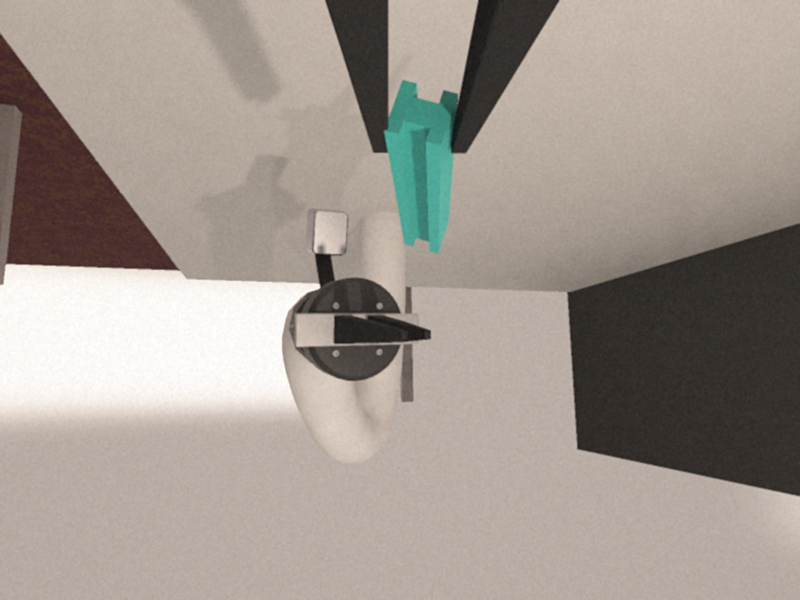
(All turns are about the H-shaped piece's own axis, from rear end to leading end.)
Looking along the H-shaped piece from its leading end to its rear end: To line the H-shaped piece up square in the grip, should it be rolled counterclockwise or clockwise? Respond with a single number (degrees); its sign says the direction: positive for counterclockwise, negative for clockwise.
-18.7
